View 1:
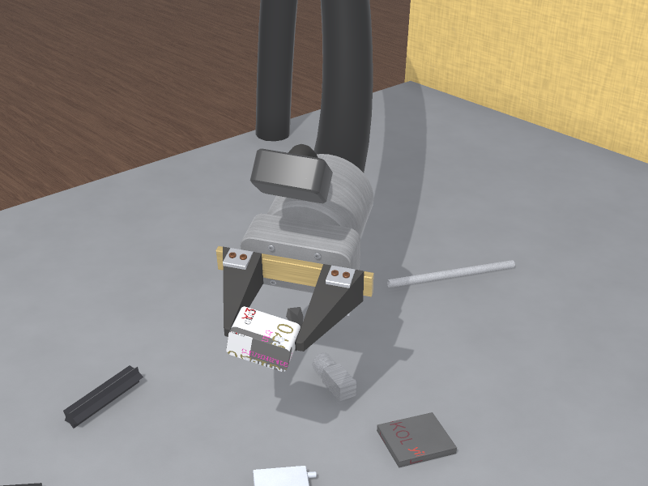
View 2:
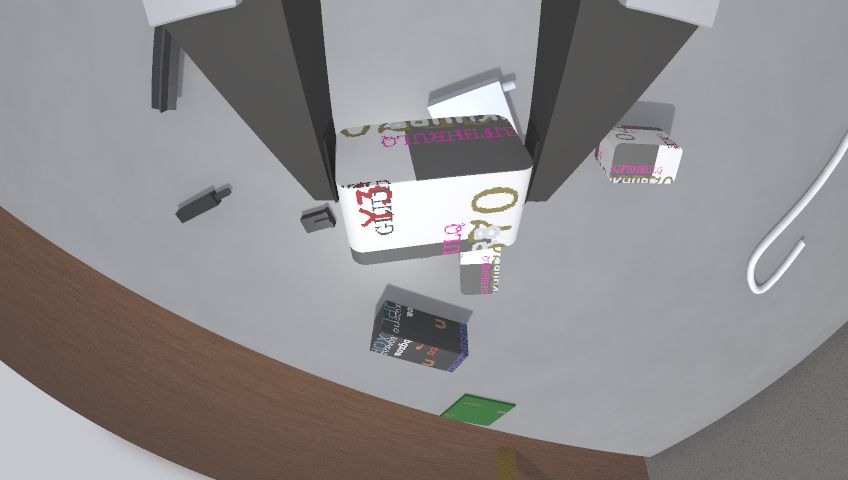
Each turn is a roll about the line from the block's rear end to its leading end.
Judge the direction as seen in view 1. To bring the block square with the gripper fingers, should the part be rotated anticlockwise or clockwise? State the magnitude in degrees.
anticlockwise, 10 degrees
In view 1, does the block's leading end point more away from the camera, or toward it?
toward
